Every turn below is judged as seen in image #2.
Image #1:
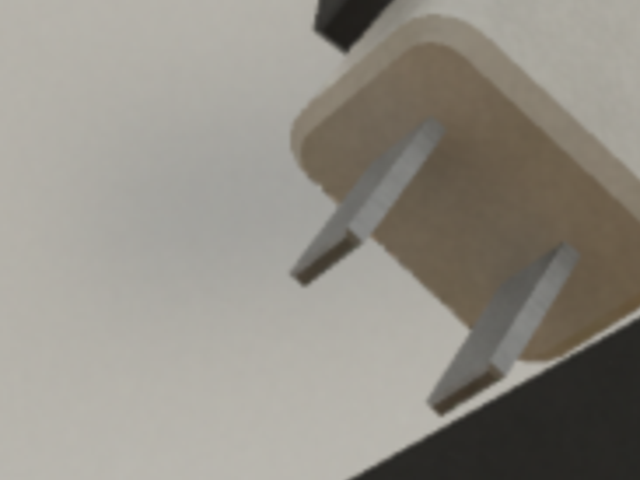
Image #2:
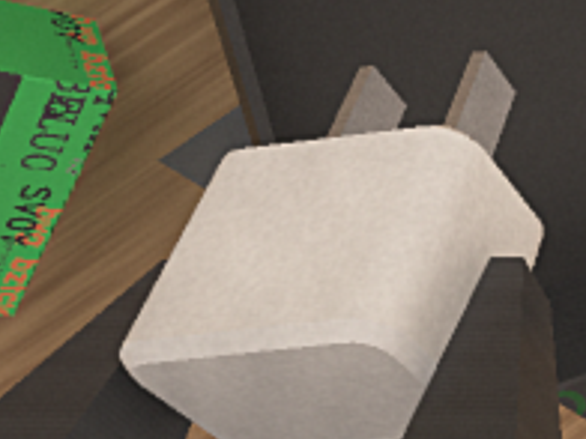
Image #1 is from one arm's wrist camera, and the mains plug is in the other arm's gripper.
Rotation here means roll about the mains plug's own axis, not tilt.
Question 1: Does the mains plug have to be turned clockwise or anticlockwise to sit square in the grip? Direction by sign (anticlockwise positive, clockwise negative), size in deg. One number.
-8.1
